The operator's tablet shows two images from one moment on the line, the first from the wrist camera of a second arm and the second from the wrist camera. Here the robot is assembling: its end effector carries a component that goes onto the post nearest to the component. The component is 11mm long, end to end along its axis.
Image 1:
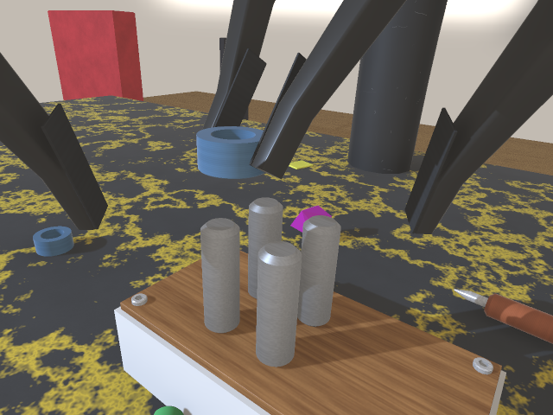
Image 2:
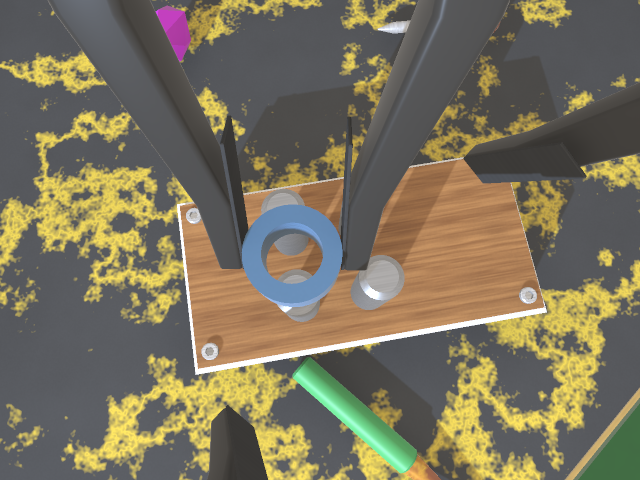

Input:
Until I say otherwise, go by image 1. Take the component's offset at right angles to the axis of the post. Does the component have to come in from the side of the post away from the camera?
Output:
Yes
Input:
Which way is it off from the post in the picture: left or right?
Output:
Right
